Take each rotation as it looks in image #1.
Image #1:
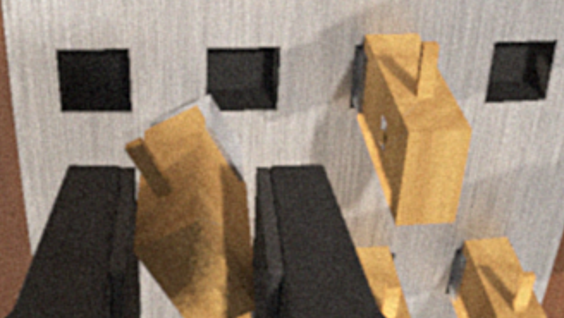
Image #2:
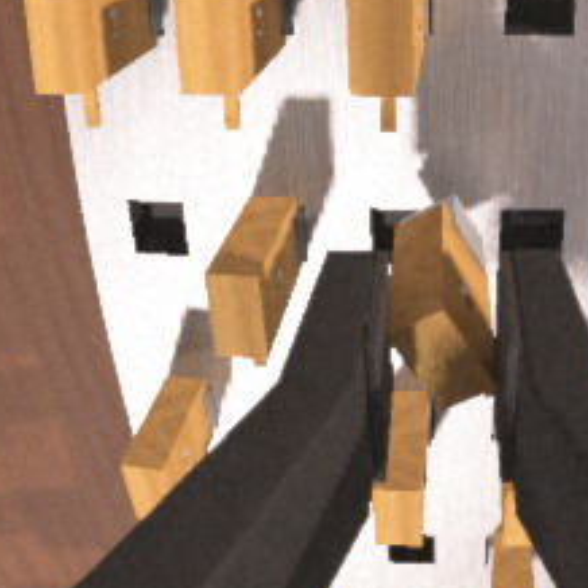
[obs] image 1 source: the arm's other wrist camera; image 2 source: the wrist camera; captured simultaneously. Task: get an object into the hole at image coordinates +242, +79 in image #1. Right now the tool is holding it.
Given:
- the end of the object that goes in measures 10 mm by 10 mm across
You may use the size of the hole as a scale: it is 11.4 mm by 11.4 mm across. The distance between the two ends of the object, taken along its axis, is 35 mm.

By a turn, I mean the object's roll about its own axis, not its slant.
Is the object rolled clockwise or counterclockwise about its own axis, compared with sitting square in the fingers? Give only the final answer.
Counterclockwise
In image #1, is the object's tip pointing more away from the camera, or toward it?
Away
